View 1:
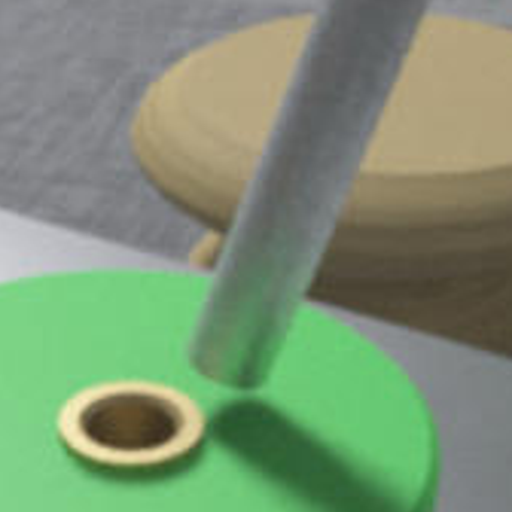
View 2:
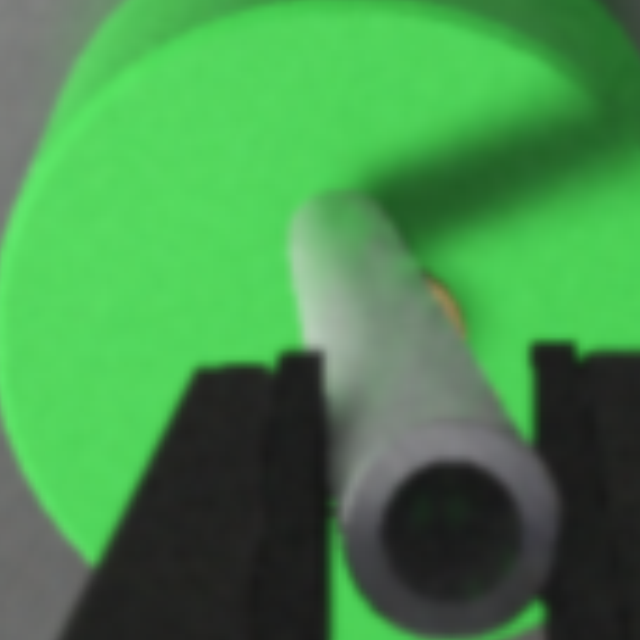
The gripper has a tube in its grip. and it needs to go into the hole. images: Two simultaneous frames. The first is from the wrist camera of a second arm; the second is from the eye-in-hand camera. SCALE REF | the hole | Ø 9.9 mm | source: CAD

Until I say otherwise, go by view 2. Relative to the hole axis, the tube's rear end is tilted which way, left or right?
right
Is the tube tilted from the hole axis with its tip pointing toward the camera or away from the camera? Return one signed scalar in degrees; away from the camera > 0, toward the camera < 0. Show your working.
If it were straight, the tube would be seen about 23° from end-on
It's seen about 6° from end-on
Its rear end leans 23 - 6 = 17° toward the camera, so its tip points away from the camera
Answer: 17
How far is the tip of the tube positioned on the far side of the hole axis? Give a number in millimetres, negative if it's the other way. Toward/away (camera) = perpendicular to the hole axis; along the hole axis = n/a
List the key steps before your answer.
View 2: tip at (340, 240), hole at (384, 341)
View 1: tip at (226, 363), hole at (131, 421)
Let g be the gap along the axis, d the offset away from view 2's camera, and s the offset to the right in view 2
s ≈ -4.6 mm
In view 2 it looks -9.2 mm out along the axis: 0.43 g + 0.9 d + 0.02 s = -9.2
In view 1 it looks 6.2 mm out along the axis: 0.83 g - 0.1 d - 0.55 s = 6.2
Solving: g = 3.0 mm, d = -11.6 mm
Answer: -11.6
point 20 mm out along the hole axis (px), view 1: (130, 255)
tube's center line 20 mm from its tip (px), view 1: (291, 204)
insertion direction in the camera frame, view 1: [0.02, 0.83, 0.56]
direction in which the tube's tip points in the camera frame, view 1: [-0.28, 0.79, 0.54]
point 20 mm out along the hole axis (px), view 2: (382, 440)
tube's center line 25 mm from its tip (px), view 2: (351, 270)
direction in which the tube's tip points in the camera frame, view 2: [-0.06, 0.09, 0.99]
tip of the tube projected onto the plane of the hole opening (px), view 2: (340, 227)
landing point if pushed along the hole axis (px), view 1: (225, 386)
